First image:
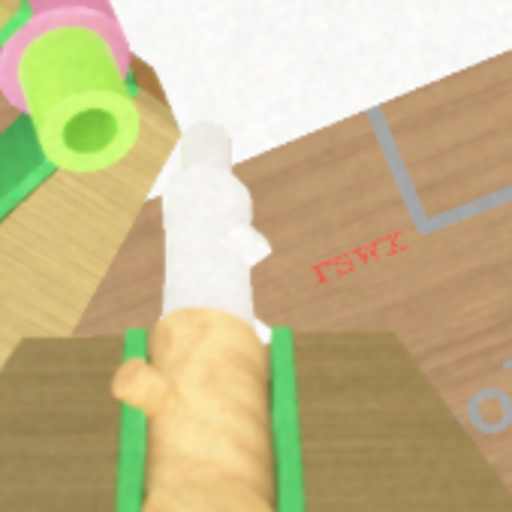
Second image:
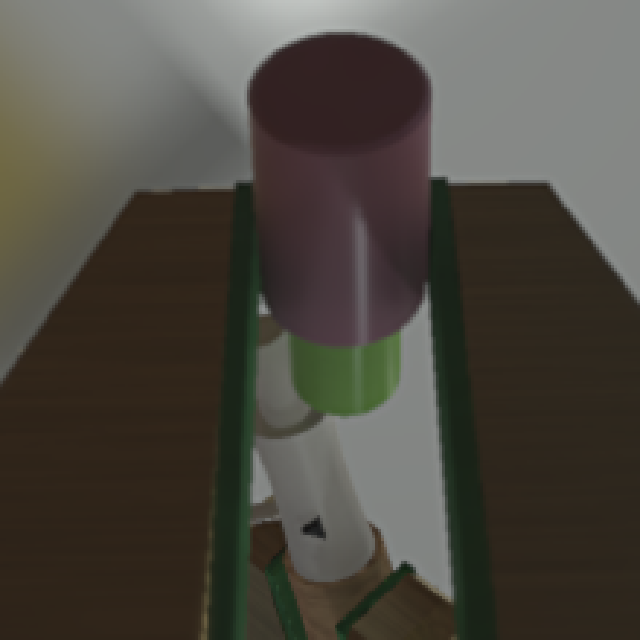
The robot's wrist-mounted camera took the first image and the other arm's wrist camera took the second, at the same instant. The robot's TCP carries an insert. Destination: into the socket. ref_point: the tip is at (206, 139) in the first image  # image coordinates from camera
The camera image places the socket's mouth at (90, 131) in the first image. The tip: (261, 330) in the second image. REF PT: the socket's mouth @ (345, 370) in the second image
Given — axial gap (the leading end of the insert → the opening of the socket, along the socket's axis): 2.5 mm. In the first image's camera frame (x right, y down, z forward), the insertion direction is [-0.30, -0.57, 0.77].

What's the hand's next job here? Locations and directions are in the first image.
Swing the insert's tail end 15 deg right and 7 deg away from the camera, pivoting on its tip. Shift the insert 7.3 mm left and 2.8 mm toward the camera. Then push it straight in.
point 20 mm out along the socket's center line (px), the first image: (164, 328)
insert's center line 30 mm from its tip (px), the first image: (210, 466)
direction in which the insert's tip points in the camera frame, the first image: [-0.02, -0.56, 0.83]
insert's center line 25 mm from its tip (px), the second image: (345, 588)
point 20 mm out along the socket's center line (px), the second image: (349, 549)
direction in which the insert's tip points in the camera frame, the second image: [-0.23, -0.88, -0.42]
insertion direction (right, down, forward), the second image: [-0.01, -0.81, -0.58]
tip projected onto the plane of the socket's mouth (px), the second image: (259, 305)
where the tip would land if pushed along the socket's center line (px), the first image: (196, 118)

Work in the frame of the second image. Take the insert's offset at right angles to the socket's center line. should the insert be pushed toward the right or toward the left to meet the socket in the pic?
toward the right

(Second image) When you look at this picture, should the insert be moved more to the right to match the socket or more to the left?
right

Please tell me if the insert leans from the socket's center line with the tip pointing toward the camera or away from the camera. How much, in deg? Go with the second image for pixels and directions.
away, 11 deg

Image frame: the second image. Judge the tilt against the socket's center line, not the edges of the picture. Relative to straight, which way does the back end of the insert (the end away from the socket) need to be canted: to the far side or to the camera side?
Far side
